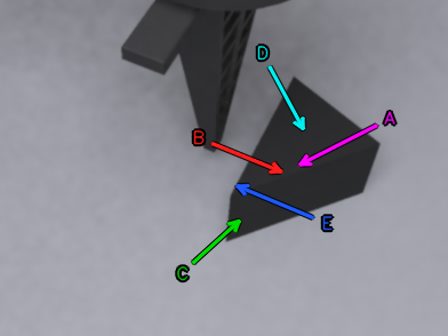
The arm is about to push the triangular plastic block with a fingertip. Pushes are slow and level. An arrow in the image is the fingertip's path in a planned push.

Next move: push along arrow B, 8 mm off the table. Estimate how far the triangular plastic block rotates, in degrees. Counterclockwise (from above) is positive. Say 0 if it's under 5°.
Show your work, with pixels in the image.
The push goes from (212, 143) to (280, 171).
In the image, it goes mostly right.
The center of mass is at (296, 162). Projected to the push's height, it's at (293, 176).
The push's line passes through the center of mass.
Pushing right, through the center of mass, slides it with almost no turn.
Answer: 0
